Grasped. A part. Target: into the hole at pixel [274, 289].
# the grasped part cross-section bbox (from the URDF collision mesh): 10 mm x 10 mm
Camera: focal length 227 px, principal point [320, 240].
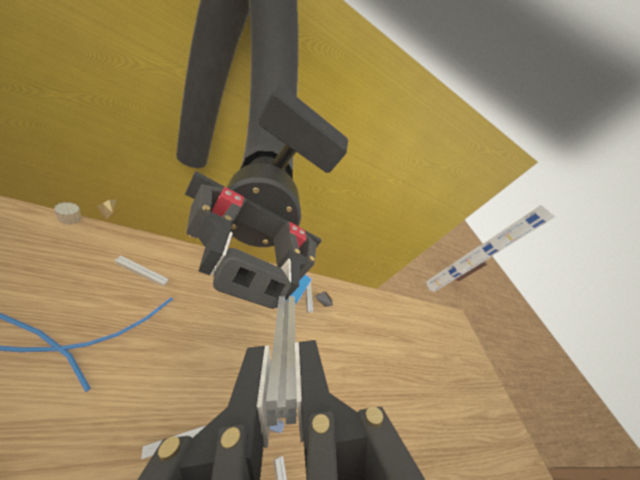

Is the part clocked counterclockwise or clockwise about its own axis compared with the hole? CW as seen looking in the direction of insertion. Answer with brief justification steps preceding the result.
Across its leading end, its midline runs from [279, 303] to [294, 303]
Matched to the hole, that would run from [280, 300] to [293, 306]
So it's rolled about 28° counterclockwise
Answer: counterclockwise

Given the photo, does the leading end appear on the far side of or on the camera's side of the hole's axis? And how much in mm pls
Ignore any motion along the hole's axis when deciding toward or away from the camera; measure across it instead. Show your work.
Leading end at [286, 303], hole at [274, 289]
Gap along the axis ≈ 2.7 mm
Pushed straight in, it lands at [285, 301]
Its miss has a component of 16.0 px away from the camera
Scale that way ≈ 1.33 px/mm
Offset = 16.0 / 1.33 = 12.0 mm
Answer: 12.0 mm to the far side

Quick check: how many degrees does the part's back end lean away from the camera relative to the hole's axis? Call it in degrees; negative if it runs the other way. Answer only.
-8

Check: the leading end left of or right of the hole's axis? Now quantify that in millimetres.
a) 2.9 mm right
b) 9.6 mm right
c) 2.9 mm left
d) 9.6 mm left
a

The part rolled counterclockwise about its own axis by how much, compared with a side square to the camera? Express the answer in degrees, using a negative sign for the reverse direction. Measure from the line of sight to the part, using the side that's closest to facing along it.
2

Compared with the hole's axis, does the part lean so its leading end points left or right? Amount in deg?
13° right

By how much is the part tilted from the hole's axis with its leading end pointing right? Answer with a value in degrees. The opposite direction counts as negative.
13

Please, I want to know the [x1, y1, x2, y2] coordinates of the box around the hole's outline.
[263, 279, 285, 298]

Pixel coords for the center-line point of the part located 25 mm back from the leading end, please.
[285, 324]

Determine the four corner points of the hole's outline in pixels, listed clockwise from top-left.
[271, 279], [285, 284], [278, 298], [263, 293]

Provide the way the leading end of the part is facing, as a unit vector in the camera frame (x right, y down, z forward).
[-0.12, -0.20, 0.97]

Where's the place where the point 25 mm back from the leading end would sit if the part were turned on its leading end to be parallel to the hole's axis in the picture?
[297, 325]

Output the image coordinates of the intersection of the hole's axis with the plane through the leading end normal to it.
[275, 291]
